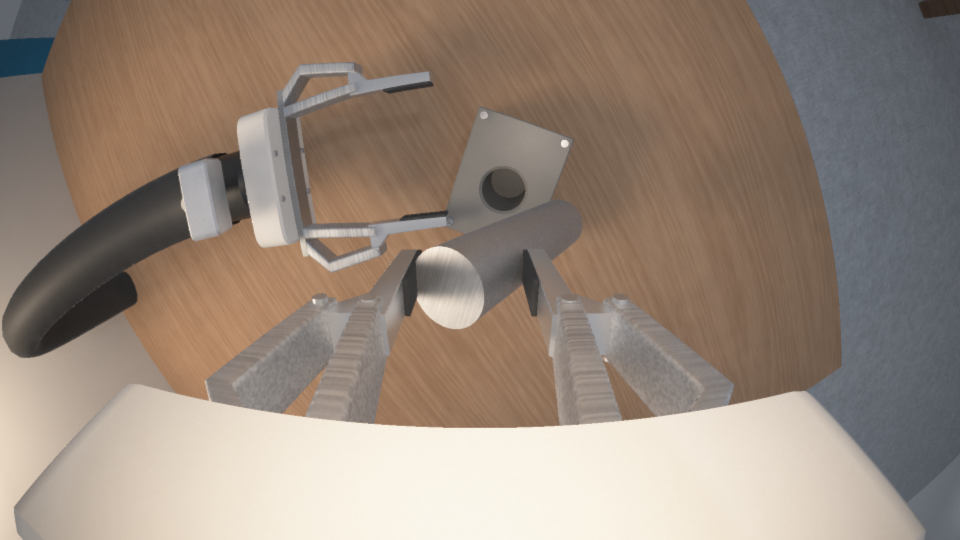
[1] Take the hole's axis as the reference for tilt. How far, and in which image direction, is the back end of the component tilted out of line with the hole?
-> 22° to the left
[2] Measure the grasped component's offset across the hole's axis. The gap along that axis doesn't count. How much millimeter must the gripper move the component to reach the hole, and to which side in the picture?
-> 39 mm to the left
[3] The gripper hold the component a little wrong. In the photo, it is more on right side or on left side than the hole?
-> Right side
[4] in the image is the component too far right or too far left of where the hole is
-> too far right
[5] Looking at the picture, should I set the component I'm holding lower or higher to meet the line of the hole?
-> higher
